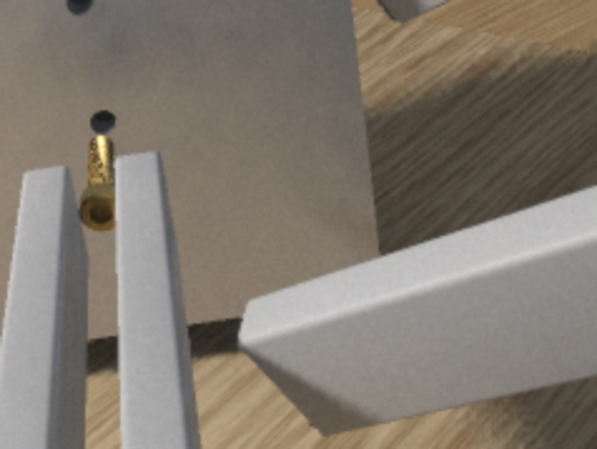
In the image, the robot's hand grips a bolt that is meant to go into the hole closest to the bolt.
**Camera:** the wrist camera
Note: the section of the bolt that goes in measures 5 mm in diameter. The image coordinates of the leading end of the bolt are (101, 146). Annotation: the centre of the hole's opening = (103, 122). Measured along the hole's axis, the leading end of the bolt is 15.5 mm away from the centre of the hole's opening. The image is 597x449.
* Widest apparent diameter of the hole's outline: 27 px
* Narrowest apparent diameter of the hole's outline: 25 px
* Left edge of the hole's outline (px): (90, 122)
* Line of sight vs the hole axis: 27.2 degrees
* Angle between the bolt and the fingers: 0.0 degrees
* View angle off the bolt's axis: 28.4 degrees
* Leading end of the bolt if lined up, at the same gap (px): (103, 159)
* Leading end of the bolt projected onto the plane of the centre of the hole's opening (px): (101, 110)
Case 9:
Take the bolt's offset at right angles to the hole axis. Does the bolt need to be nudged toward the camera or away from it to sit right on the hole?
Away from it
